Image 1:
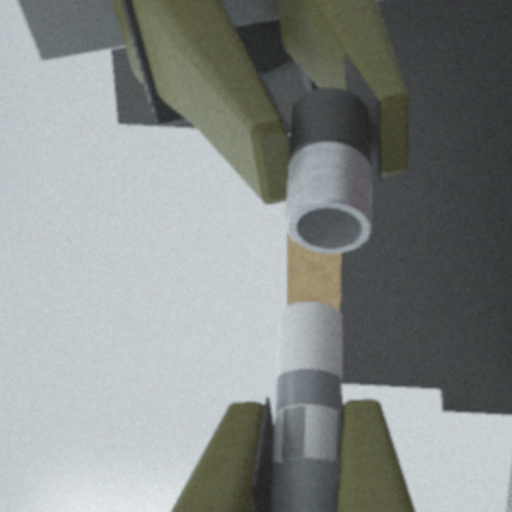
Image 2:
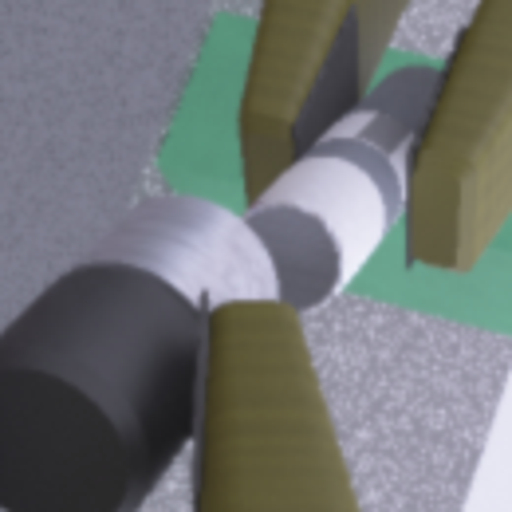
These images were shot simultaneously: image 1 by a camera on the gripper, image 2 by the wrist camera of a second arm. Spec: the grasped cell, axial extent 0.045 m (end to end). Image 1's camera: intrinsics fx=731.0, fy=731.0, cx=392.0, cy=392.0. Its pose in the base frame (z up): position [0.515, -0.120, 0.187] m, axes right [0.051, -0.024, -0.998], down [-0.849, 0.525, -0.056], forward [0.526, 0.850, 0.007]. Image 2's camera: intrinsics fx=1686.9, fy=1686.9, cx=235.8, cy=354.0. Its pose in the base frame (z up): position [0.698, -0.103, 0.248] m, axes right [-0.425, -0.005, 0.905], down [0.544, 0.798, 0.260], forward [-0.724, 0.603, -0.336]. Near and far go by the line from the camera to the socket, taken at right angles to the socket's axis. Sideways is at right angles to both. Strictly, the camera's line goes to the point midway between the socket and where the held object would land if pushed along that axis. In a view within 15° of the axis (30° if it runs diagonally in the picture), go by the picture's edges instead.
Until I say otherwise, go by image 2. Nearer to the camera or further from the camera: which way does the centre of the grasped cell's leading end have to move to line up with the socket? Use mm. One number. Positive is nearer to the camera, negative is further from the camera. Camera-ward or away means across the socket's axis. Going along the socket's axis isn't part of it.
2.1

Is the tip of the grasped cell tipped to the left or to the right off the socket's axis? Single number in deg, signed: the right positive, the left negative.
-2

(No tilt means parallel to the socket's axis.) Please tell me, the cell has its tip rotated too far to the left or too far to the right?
Too far to the left.

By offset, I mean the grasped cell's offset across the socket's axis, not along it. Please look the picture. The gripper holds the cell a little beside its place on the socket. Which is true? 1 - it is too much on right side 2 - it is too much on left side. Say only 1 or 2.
1

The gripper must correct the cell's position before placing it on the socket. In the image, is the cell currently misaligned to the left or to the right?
To the right

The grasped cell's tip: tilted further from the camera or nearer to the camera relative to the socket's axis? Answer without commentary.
nearer

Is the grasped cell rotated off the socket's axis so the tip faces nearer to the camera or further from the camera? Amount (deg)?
nearer, 3°
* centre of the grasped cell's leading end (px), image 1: [311, 315]
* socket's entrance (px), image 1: [329, 229]
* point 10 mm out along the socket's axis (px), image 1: [328, 278]
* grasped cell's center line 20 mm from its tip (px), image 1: [308, 429]
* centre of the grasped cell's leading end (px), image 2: [285, 258]
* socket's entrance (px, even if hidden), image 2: [191, 279]
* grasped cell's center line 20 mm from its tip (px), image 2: [354, 183]
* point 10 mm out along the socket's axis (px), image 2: [236, 226]
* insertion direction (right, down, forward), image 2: [-0.35, 0.47, -0.81]
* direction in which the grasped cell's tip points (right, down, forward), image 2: [-0.35, 0.41, -0.84]
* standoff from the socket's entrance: 14.3 mm
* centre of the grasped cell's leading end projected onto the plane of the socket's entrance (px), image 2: [225, 336]
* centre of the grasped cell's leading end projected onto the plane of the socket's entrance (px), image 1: [312, 244]

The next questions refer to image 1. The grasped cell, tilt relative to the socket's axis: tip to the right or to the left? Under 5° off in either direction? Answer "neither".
neither

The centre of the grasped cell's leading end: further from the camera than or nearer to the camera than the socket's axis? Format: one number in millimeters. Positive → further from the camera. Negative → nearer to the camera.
4.5

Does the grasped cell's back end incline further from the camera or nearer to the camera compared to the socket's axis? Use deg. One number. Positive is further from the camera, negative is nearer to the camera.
4

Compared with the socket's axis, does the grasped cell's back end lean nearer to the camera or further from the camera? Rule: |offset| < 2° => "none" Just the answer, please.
further
